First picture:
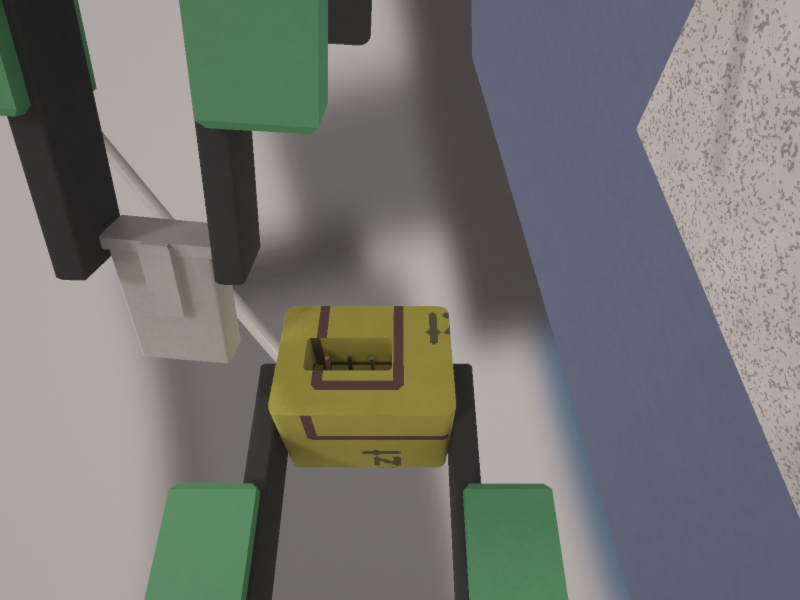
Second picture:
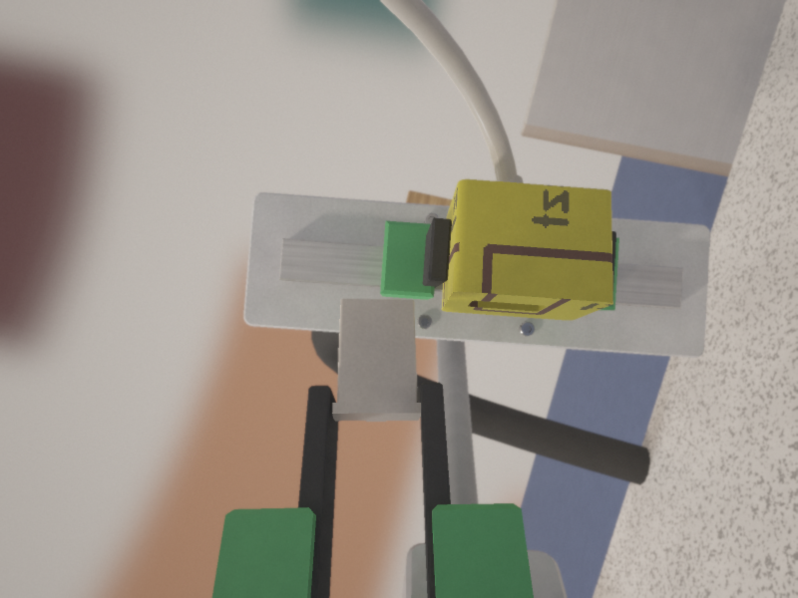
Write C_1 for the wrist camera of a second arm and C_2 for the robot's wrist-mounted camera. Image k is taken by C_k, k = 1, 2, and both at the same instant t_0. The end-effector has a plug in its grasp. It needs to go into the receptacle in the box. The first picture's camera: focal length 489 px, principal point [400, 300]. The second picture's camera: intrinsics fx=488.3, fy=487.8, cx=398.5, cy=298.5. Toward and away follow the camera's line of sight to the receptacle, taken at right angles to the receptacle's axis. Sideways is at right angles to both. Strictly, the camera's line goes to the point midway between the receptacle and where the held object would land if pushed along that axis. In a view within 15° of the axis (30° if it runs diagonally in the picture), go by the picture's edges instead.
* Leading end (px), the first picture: [193, 348]
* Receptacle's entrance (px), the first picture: [348, 353]
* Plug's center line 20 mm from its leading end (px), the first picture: [171, 254]
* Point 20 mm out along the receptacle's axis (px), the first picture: [338, 281]
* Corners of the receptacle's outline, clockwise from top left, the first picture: [307, 337], [392, 337], [392, 370], [302, 370]
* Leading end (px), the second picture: [377, 304]
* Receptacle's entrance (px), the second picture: [506, 306]
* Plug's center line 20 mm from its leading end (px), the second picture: [377, 395]
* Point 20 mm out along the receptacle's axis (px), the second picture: [503, 399]
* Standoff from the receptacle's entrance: 2 mm
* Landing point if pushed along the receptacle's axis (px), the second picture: [377, 296]
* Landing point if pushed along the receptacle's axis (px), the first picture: [196, 353]
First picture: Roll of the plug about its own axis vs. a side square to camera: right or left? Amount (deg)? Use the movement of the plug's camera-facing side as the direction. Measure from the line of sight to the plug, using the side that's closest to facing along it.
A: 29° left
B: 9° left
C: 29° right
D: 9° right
A
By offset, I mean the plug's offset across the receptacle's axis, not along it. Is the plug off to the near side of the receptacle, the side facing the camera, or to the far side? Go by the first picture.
far
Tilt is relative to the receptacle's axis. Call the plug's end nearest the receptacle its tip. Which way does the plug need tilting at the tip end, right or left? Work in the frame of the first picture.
Right
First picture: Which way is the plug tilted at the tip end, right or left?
Left
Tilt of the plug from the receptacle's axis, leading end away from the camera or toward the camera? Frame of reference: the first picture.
Toward
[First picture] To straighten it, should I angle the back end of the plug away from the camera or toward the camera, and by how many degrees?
Toward the camera, 11 degrees
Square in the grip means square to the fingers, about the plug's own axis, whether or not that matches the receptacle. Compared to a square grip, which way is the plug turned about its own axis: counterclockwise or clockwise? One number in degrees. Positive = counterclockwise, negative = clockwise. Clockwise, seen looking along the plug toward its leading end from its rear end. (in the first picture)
-6
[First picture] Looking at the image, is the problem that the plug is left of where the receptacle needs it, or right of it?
It's left of it.
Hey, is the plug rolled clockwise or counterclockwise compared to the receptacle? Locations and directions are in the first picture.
Clockwise
